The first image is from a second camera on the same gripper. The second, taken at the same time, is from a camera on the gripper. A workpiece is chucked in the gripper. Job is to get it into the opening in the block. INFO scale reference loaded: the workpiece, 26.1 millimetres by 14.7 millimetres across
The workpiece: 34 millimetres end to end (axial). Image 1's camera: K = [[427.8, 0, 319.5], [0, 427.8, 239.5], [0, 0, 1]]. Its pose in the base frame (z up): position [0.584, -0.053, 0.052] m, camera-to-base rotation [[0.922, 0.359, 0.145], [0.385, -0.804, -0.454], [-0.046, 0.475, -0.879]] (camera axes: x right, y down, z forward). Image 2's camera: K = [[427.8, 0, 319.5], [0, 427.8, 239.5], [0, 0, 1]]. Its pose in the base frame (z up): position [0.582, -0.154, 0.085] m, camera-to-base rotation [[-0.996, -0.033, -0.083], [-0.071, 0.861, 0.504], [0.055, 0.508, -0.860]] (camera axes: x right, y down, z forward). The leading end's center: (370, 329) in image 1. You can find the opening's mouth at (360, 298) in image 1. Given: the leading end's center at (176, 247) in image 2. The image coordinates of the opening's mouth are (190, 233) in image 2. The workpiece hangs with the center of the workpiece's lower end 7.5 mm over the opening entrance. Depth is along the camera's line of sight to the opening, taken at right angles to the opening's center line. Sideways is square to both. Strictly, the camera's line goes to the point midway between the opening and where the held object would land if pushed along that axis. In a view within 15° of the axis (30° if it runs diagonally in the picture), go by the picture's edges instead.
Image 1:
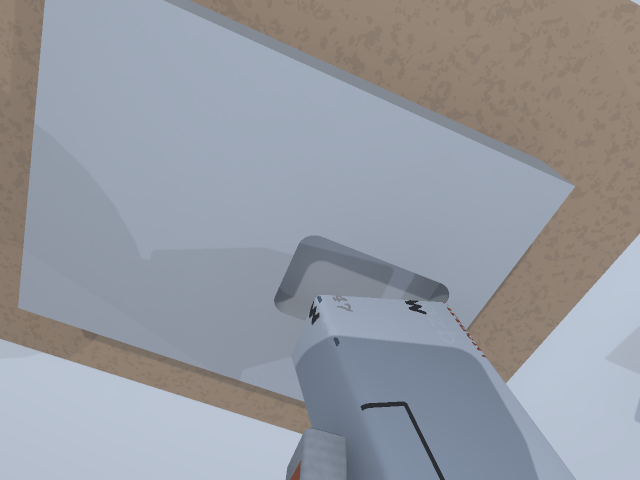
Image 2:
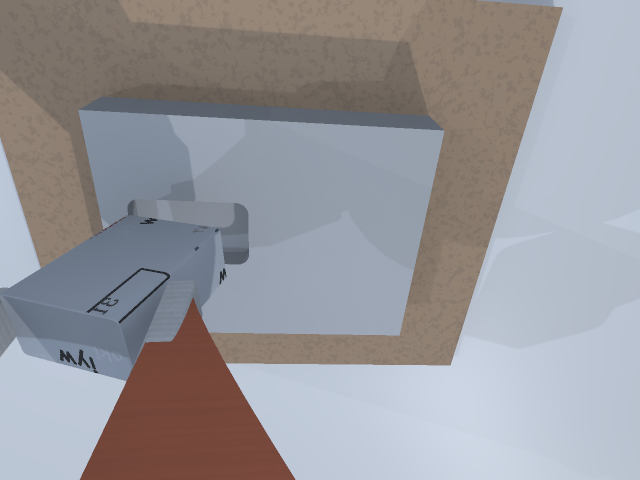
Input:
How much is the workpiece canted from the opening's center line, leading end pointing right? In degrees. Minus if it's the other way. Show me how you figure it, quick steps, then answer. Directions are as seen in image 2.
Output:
Leading end at (176, 247)
30 mm back along its center line: (84, 324)
If it were straight, that would be at (138, 332)
The difference has a component of 54.4 px left
At about 5.74 px/mm, that's 54.4 / 5.74 = 9.5 mm
Its rear end leans asin(9.5 / 30) = 18° that way, so its leading end points right
Answer: 18
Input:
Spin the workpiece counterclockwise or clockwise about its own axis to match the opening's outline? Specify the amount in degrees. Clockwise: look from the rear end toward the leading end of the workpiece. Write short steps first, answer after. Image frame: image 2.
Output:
Across its leading end, its midline runs from (171, 220) to (181, 272)
Matched to the opening, that would run from (173, 220) to (179, 272)
So it's rolled about 5° counterclockwise
Answer: 5° clockwise
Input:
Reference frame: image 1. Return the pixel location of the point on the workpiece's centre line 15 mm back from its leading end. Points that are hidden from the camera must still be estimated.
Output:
(408, 403)
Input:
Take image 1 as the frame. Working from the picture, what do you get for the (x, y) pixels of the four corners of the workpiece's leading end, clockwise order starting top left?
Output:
(315, 293), (448, 301), (414, 357), (289, 357)
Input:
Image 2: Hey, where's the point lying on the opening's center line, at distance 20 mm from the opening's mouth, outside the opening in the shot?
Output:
(171, 278)
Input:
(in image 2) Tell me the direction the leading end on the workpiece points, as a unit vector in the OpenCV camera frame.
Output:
[0.29, -0.46, 0.84]
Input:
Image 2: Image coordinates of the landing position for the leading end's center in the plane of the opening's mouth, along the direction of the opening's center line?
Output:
(183, 232)
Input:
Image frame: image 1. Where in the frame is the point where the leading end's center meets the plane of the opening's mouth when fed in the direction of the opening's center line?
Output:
(368, 303)
